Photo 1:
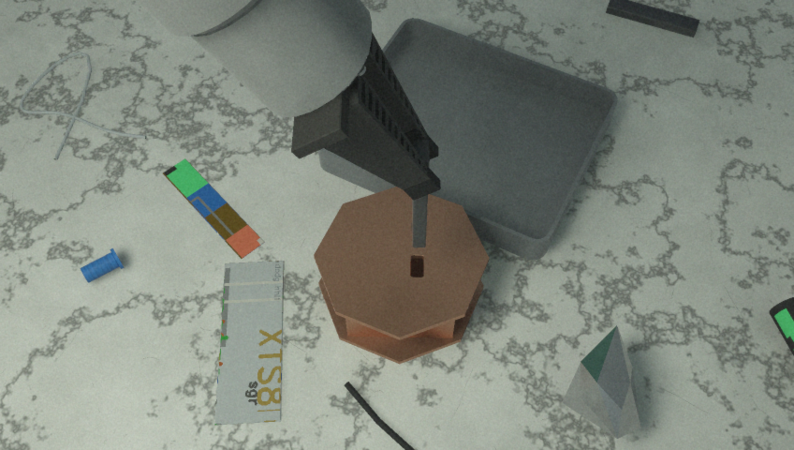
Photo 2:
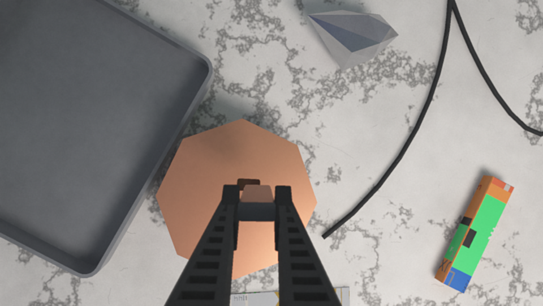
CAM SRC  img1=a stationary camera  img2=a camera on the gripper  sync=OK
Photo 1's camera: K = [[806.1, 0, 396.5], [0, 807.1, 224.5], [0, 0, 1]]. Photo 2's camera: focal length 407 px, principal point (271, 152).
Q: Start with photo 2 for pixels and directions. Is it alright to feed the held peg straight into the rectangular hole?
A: No. Swing the held peg's back end 4° to the right, pivoting on its tip. Move the held peg 3 mm to the left. Then push it straight in.

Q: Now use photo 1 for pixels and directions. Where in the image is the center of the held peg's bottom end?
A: (418, 236)

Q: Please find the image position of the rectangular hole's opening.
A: (417, 265)

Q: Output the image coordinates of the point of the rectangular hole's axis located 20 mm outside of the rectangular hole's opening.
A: (418, 248)

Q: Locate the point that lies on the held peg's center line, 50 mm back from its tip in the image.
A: (420, 176)

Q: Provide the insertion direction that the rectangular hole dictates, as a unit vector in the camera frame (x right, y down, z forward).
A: [0.00, 0.53, 0.85]

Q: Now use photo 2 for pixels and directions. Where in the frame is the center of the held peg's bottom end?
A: (257, 191)

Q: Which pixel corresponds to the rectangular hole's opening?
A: (248, 184)

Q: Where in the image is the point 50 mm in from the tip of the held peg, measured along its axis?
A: (256, 204)

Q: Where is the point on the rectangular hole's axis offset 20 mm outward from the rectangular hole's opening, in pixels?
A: (249, 188)

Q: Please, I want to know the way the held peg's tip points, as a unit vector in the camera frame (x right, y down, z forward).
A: [-0.03, -0.02, 1.00]

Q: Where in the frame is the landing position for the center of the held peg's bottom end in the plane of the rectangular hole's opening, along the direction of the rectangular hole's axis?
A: (253, 185)

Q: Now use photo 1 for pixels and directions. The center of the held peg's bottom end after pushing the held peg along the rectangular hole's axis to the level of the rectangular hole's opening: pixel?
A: (417, 271)
